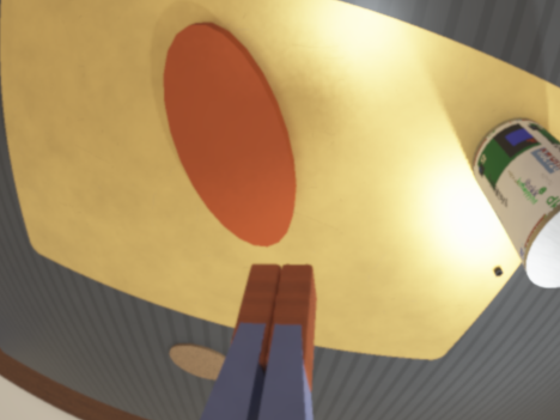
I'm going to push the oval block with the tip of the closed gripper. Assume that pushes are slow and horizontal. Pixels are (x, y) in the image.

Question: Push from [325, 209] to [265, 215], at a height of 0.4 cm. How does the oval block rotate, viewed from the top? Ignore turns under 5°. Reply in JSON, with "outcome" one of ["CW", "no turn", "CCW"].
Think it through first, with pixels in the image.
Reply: In the image, it goes mostly left.
The center of mass is at [231, 146].
The push's line passes below the center of mass.
Pushing left, below the center of mass, turns it clockwise.
Answer: {"outcome": "CW"}
